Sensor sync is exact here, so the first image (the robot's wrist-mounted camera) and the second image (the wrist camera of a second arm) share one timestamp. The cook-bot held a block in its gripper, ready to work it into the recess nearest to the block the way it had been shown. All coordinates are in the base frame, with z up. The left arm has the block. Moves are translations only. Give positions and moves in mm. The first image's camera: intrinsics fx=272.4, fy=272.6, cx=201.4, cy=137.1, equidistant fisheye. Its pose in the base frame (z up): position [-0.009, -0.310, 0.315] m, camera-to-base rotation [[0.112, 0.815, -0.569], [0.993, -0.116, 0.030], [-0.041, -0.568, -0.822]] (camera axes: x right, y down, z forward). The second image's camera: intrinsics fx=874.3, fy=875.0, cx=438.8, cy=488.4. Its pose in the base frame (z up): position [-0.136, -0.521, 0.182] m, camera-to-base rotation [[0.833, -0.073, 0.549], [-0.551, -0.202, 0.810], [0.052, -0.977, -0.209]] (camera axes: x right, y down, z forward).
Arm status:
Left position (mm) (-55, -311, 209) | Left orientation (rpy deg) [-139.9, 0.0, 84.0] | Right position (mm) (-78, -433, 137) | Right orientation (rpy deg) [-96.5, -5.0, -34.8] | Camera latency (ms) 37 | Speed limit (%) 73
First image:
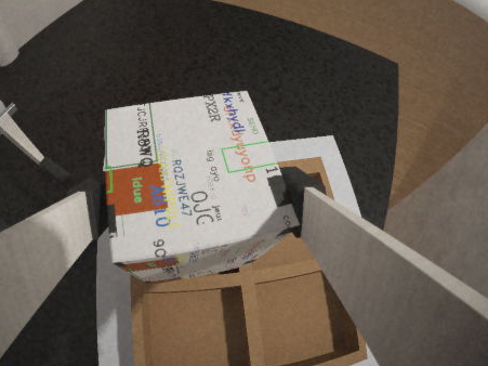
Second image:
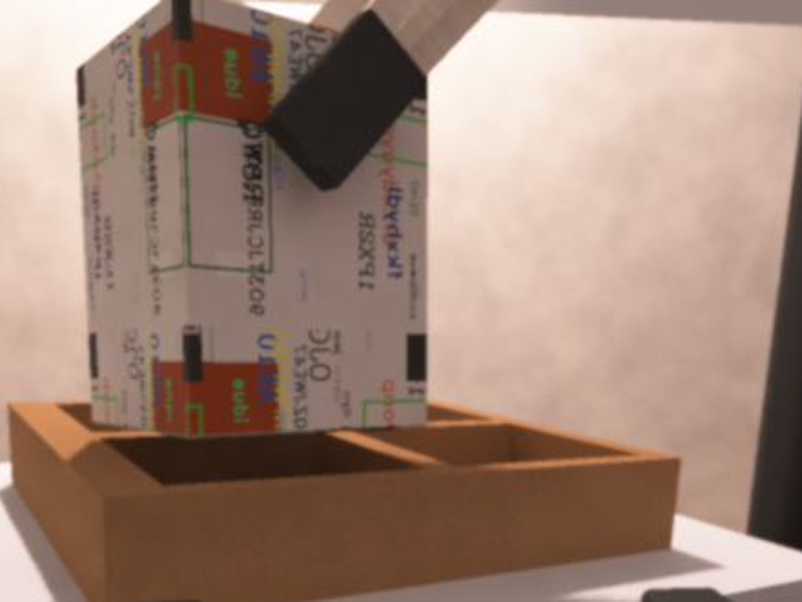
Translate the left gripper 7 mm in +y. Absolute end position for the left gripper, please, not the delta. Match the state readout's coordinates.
(-55, -304, 209)
